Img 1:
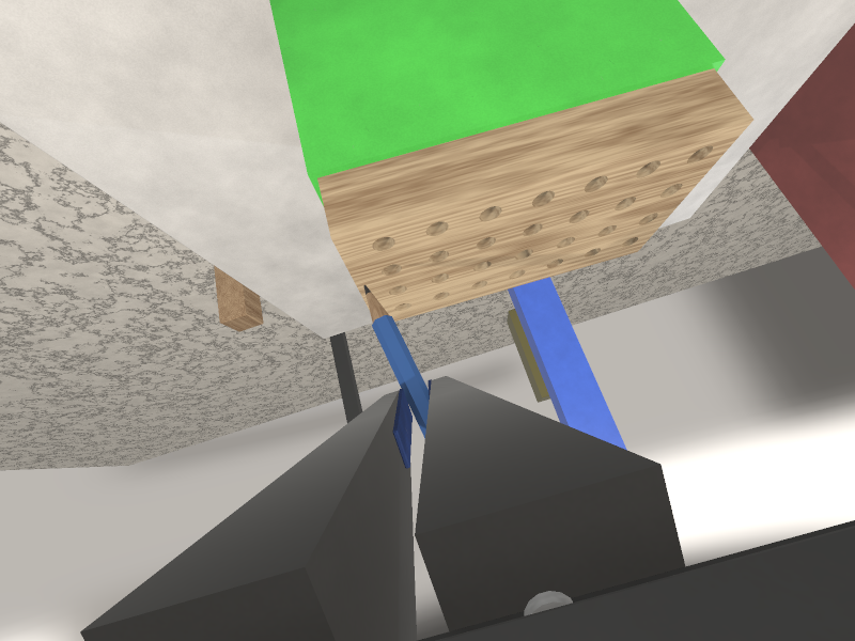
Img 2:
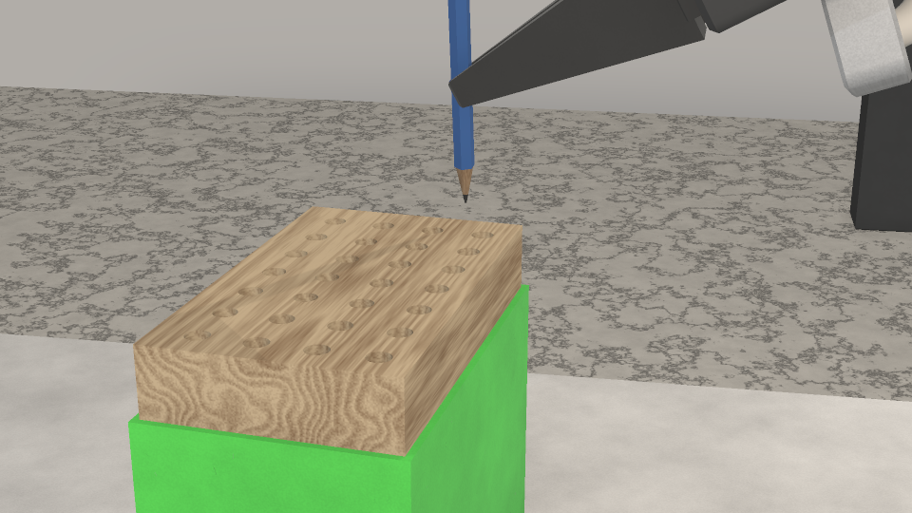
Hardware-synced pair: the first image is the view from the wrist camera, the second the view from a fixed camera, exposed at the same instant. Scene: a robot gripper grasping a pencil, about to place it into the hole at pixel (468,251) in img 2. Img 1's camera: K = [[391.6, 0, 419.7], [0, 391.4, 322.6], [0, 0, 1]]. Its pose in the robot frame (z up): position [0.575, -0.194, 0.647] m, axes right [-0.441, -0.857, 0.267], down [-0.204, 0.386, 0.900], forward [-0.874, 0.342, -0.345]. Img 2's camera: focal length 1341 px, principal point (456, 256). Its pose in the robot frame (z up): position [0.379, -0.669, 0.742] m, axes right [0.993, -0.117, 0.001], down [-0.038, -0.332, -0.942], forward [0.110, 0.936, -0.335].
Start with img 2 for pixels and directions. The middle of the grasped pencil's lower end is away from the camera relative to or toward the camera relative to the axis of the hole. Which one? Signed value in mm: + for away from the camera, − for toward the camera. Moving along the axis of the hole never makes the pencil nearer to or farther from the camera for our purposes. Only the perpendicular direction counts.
35.9
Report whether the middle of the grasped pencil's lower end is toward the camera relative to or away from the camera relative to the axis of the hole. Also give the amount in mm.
Away, 35.9 mm
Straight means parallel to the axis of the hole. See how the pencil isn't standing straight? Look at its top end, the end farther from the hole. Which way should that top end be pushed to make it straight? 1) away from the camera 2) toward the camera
1
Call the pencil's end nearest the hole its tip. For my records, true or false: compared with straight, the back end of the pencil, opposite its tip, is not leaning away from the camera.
True
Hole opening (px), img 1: (437, 229)
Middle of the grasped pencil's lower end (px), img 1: (364, 285)
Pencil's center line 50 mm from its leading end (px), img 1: (417, 394)
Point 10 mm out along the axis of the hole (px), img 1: (444, 250)
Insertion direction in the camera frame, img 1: [-0.27, -0.90, 0.35]
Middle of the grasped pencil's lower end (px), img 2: (465, 202)
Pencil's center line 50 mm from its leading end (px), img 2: (462, 94)
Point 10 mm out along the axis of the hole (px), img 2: (468, 228)
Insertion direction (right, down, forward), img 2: [0.00, 0.94, 0.33]
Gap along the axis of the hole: 9.6 mm
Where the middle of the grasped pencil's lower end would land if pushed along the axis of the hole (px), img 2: (465, 224)
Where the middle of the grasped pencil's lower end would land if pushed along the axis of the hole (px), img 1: (359, 265)
